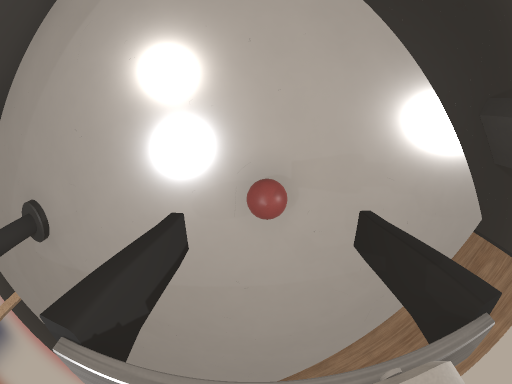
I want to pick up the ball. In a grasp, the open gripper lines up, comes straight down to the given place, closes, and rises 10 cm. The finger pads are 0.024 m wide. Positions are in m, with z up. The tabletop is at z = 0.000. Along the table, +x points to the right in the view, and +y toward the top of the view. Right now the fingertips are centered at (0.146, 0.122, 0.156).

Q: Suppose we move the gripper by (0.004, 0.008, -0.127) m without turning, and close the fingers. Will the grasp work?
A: No
